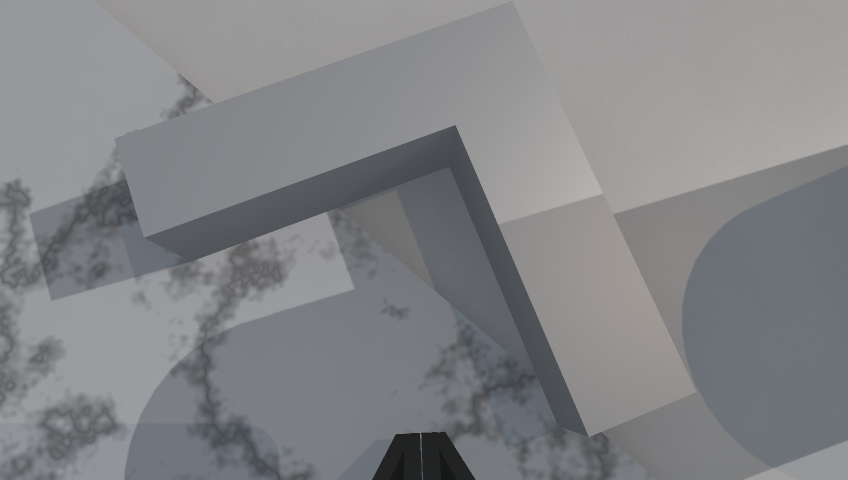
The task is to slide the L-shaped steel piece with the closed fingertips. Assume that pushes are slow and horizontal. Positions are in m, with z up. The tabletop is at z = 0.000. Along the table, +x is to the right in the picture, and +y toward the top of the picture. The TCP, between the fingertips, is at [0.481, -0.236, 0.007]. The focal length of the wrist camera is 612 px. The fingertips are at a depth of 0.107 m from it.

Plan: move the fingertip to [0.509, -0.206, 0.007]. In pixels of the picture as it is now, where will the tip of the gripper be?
[571, 277]

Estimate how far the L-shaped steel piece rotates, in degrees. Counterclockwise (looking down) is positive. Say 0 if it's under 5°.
20
